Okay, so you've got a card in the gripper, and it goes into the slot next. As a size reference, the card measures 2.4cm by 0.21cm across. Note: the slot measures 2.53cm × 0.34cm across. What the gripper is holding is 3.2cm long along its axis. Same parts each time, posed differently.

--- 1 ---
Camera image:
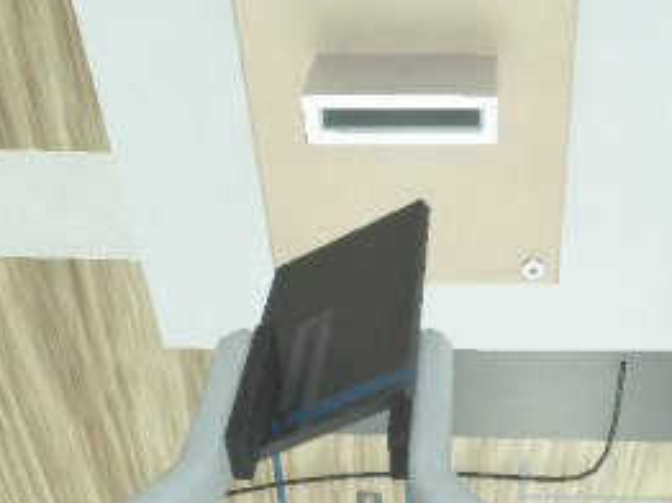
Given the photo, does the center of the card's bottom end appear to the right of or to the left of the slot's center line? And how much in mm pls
Left, 4.4 mm
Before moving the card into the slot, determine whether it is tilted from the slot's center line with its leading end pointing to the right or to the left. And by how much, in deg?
0 degrees
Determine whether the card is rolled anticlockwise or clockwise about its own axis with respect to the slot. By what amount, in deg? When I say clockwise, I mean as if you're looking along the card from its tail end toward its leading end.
Anticlockwise, 31 degrees
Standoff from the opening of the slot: 27.6 mm

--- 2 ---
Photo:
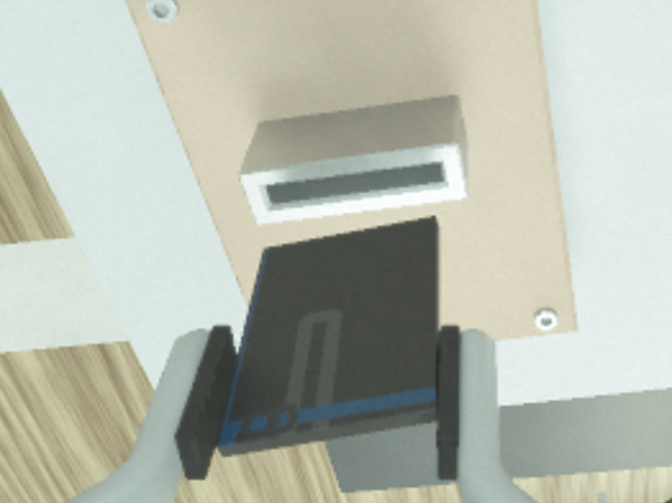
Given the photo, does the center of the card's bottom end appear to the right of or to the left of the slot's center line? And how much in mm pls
Right, 0.9 mm
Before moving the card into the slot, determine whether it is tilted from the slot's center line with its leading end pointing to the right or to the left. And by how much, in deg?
Left, 2 degrees
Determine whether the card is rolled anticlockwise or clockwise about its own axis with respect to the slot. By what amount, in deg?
Anticlockwise, 3 degrees
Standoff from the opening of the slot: 8.1 mm

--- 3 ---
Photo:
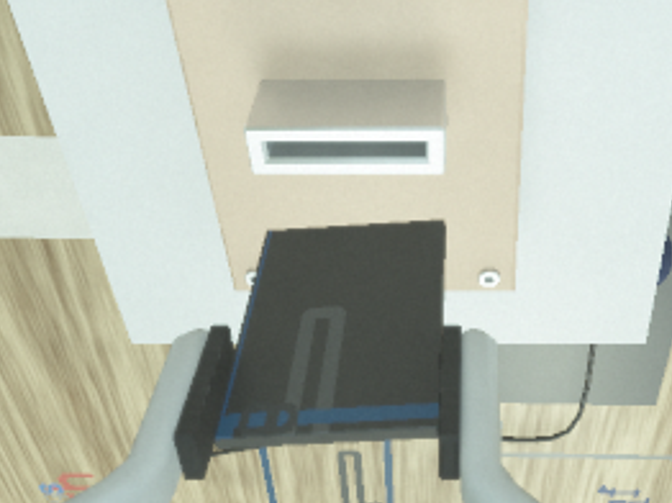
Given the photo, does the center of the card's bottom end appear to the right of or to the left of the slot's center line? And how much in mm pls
Right, 3.3 mm
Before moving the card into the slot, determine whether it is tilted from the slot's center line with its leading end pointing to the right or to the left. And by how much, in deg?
0 degrees
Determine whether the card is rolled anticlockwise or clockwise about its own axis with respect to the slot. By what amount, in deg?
Anticlockwise, 5 degrees
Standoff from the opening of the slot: 23.5 mm

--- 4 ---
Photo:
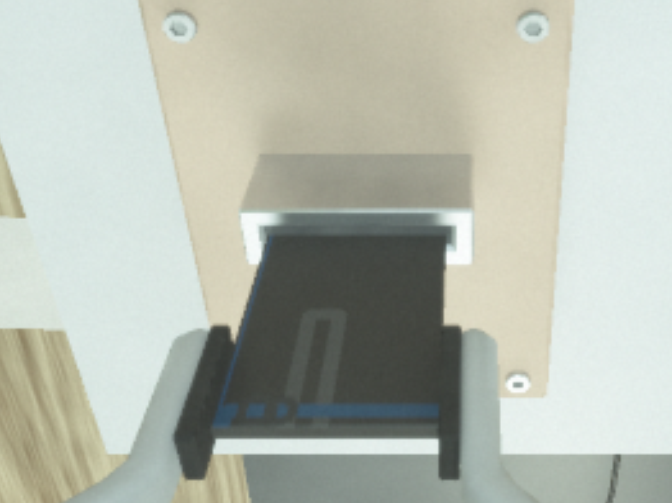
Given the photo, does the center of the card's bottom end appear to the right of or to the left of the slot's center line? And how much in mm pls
0.0 mm
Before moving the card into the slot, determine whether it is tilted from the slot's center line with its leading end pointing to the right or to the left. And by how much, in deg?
0 degrees
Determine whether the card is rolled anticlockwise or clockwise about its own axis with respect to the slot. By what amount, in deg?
0 degrees
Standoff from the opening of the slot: 0.2 mm

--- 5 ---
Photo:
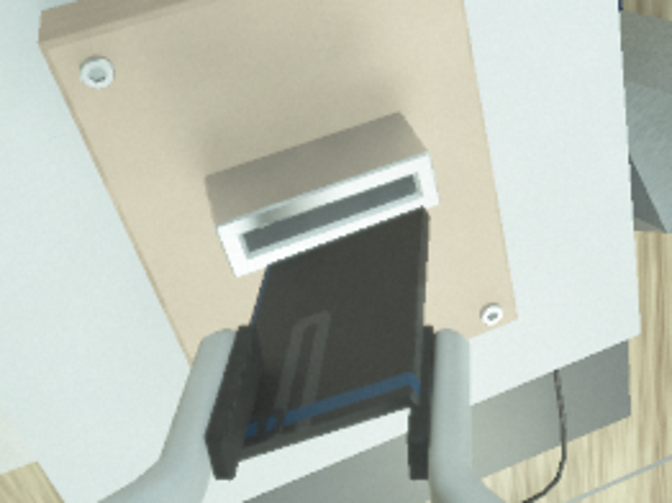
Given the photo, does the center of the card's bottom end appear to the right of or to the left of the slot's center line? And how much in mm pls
Right, 0.4 mm
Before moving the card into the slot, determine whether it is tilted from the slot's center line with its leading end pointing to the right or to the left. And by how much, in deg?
Right, 21 degrees
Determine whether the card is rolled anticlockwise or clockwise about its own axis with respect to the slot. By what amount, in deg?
Anticlockwise, 16 degrees
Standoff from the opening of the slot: 7.0 mm

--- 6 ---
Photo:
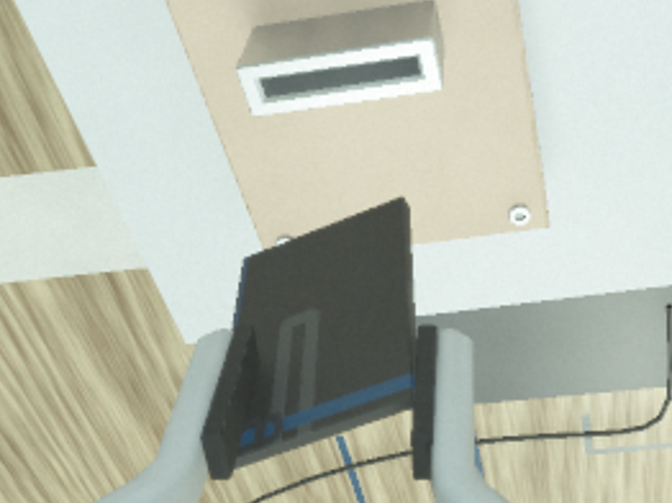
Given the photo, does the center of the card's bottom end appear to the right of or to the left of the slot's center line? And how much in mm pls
Right, 2.6 mm
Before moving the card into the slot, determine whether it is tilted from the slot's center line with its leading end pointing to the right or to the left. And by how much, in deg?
Left, 5 degrees
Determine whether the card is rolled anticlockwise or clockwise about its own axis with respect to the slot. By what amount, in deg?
Anticlockwise, 14 degrees
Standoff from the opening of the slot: 28.5 mm
